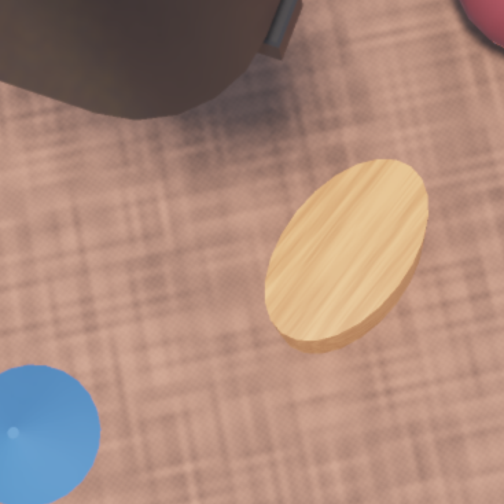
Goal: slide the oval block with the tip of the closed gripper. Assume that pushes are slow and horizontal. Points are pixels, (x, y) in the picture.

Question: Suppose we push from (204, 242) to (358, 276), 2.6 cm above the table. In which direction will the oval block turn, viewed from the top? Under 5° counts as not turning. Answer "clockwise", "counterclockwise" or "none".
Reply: counterclockwise
